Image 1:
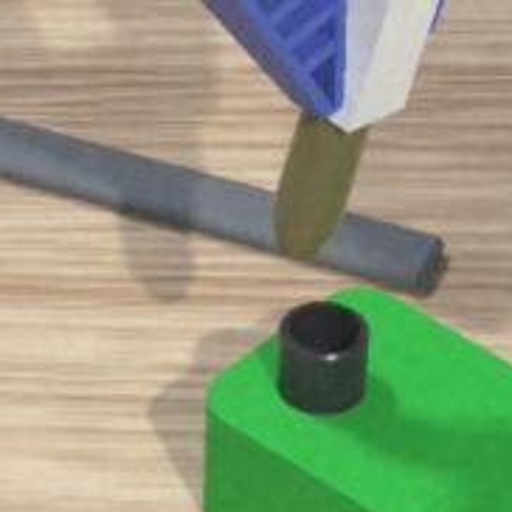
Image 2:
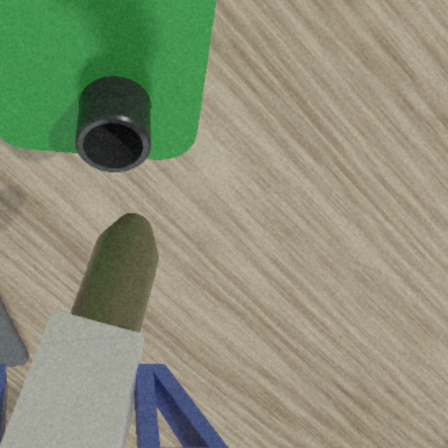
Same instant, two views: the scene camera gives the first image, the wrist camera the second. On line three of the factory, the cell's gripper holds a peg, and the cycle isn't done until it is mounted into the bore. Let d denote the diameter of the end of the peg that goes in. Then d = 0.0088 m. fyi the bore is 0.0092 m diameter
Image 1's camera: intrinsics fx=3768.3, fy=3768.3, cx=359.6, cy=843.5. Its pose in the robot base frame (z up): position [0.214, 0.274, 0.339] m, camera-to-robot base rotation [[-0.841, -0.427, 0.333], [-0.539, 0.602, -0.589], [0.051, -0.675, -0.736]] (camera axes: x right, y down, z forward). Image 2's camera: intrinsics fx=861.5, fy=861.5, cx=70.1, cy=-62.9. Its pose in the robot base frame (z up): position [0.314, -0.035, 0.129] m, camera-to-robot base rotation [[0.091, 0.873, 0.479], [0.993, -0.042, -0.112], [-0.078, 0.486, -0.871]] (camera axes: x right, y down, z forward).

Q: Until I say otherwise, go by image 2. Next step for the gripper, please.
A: Tilt the peg's back end 11° to the right and 7° further from the camera, pivoting on its tip. Shift the peg 3.6 mm to the left and 2.7 mm nearer to the camera. Then push it straight in.
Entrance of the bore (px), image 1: (324, 327)
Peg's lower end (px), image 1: (294, 250)
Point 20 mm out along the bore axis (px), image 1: (331, 202)
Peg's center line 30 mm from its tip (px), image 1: (358, 45)
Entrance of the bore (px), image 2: (112, 146)
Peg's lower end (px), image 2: (134, 227)
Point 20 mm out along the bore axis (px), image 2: (107, 251)
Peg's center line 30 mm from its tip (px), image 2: (78, 409)
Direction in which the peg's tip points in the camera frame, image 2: [0.27, -0.36, 0.89]
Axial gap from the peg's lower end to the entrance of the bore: 13.3 mm
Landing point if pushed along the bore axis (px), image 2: (135, 160)
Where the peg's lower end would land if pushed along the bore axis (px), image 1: (290, 332)
